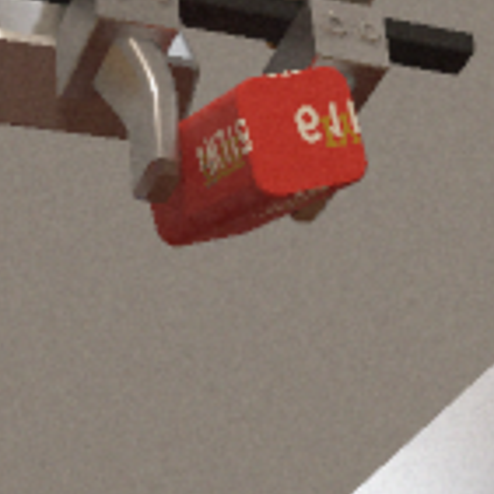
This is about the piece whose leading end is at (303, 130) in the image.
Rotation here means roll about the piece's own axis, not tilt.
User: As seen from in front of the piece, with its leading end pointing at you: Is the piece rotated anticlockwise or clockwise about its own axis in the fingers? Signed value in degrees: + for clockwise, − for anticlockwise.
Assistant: -18

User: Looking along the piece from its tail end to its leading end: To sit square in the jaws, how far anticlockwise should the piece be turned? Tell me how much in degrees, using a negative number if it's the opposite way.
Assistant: 18

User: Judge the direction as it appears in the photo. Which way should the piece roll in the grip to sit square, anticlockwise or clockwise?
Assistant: clockwise

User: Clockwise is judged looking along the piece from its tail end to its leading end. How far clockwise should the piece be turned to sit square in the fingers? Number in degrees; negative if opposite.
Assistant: -18

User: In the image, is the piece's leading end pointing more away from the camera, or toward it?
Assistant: toward
